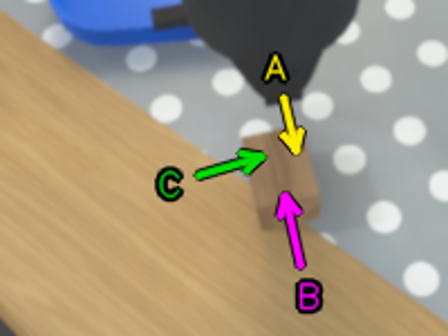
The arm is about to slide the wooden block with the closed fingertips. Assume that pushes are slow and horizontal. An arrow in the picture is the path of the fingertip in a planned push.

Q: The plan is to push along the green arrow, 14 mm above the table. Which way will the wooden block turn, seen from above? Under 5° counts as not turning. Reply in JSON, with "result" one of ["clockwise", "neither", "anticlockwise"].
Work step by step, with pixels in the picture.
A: The push goes from [198, 175] to [261, 156].
In the picture, it goes mostly right.
The center of mass is at [281, 178].
The push's line passes above the center of mass.
Pushing right, above the center of mass, turns it clockwise.
Answer: {"result": "clockwise"}
